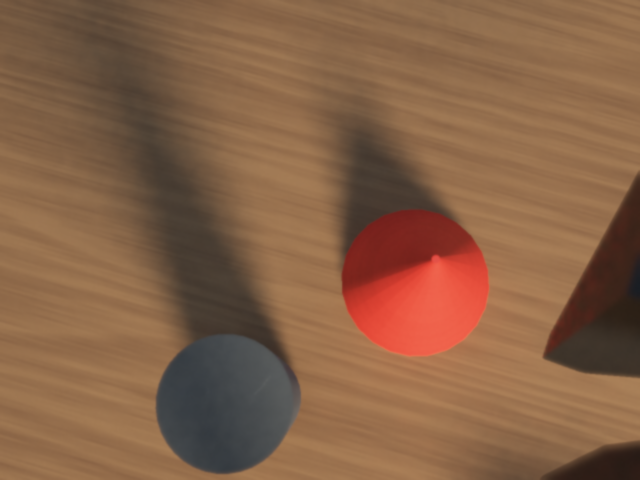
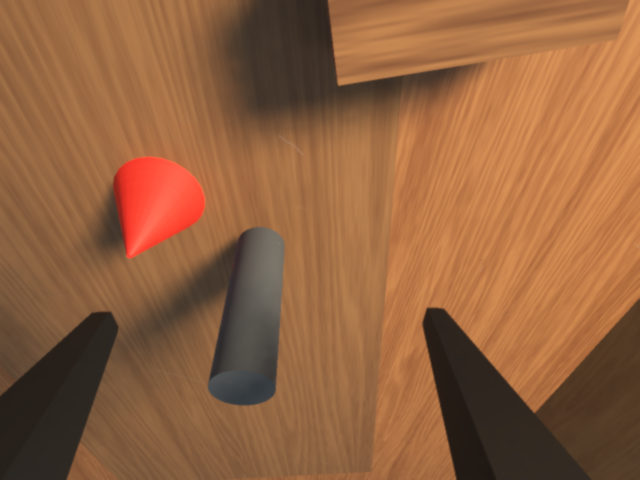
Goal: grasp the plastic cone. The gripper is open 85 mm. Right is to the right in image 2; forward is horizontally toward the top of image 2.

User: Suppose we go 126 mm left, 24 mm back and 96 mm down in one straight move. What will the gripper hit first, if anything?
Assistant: The plastic cone
